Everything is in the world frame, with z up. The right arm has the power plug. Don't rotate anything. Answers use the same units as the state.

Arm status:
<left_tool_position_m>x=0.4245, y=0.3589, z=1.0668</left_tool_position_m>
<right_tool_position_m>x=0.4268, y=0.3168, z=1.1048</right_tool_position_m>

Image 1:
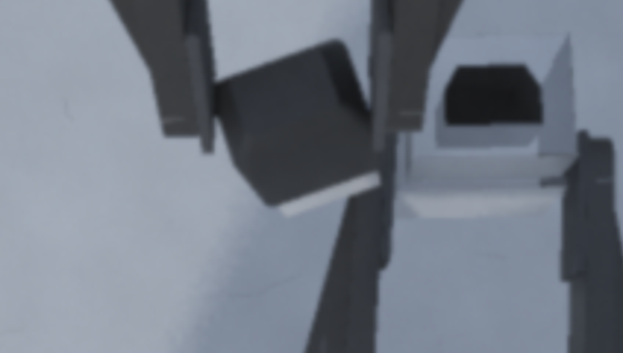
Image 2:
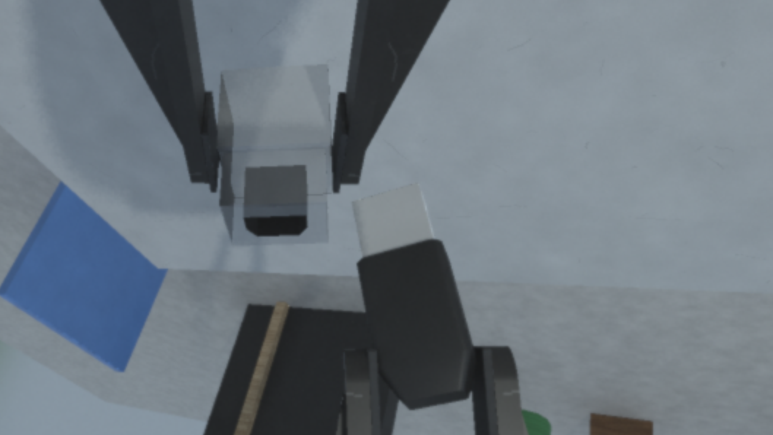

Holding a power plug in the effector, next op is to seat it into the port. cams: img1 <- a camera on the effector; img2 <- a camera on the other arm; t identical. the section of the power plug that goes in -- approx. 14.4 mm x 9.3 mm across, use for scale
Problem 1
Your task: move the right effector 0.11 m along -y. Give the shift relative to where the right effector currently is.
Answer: x=0.0000, y=-0.1100, z=0.0000
